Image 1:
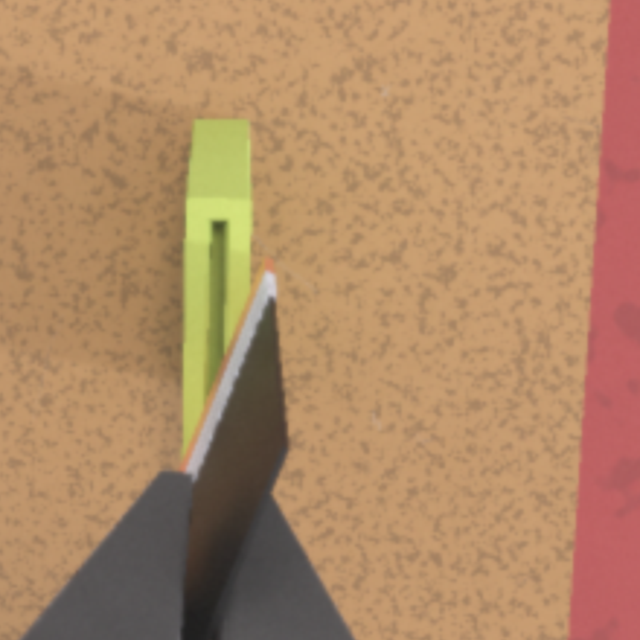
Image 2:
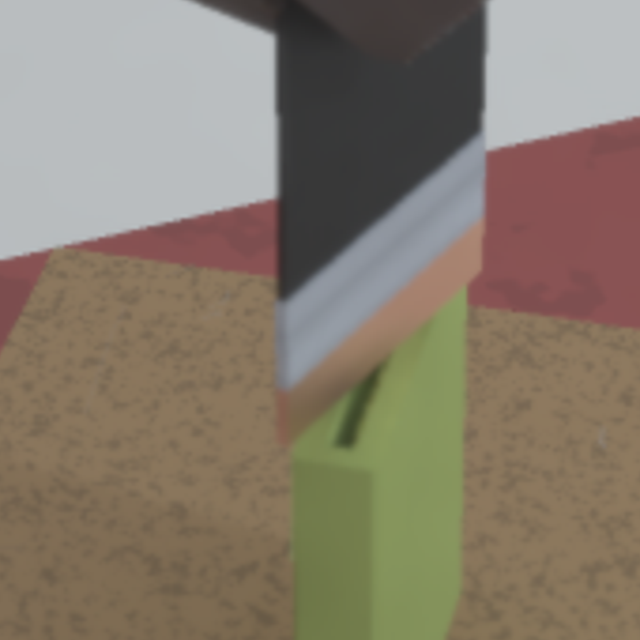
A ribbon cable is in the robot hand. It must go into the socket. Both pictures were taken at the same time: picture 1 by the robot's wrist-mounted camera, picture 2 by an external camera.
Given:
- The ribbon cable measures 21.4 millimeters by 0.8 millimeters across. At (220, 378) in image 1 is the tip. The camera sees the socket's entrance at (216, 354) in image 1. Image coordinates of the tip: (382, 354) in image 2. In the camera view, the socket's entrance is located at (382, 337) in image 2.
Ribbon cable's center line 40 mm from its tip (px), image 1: (222, 598)
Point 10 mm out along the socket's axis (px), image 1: (214, 397)
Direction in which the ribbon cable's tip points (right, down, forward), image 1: [0.02, -0.26, 0.97]
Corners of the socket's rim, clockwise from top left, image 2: (411, 235), (431, 238), (351, 446), (330, 443)
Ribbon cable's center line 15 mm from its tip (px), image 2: (385, 138)
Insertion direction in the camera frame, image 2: [-0.06, 0.74, 0.67]
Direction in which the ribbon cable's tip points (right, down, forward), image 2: [-0.07, 0.73, 0.68]
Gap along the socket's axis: 0.2 mm
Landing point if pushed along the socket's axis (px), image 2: (382, 356)
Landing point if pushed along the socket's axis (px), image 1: (220, 377)

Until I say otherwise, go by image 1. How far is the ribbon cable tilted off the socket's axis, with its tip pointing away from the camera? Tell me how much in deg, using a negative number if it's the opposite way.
0

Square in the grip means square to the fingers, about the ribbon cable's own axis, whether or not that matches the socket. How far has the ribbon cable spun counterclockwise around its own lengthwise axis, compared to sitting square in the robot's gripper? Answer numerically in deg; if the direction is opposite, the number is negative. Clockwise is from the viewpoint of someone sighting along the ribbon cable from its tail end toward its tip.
-13

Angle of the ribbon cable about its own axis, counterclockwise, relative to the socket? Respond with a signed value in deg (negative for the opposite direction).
-20

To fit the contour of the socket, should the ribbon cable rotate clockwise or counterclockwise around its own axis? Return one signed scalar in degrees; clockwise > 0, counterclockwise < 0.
-20

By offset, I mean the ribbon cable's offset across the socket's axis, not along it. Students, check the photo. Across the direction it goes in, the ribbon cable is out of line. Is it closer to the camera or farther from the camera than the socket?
Farther
